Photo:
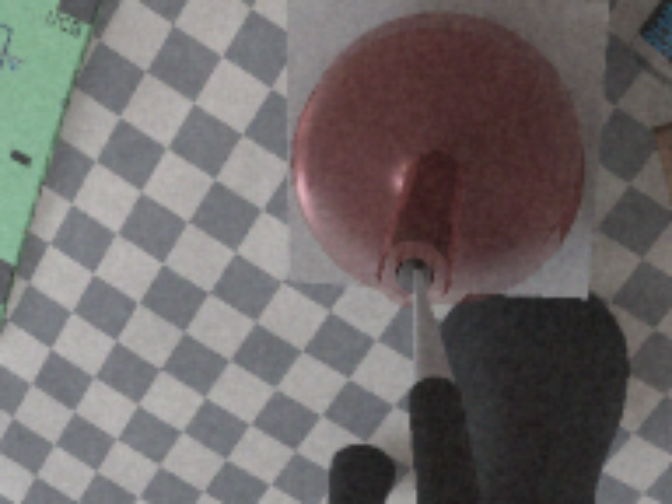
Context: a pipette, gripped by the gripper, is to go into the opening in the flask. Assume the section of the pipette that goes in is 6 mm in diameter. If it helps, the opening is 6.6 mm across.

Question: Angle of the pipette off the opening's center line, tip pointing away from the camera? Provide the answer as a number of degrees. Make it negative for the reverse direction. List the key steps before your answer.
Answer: If it were straight, the pipette would be seen about 25° from end-on
It's seen about 21° from end-on
Its tail end leans 25 - 21 = 4° closer to the camera, so its tip points farther from the camera
Answer: 4
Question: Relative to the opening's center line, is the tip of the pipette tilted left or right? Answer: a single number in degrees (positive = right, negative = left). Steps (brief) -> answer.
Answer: Tip at [418, 272]
50 mm back along its center line: [436, 409]
If it were straight, that would be at [384, 430]
The difference has a component of 46.2 px right
At about 7.89 px/mm, that's 46.2 / 7.89 = 5.9 mm
Its tail end leans asin(5.9 / 50) = 7° that way, so its tip points left
Answer: -7
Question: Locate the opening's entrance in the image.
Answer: [414, 275]
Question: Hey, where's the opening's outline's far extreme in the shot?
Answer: [410, 292]
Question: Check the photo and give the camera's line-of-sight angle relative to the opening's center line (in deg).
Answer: 25 degrees
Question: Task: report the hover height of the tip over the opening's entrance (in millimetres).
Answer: 1.4 mm
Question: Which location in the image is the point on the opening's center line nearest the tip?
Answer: [413, 279]
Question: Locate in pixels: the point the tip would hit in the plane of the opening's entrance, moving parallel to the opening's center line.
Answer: [418, 268]
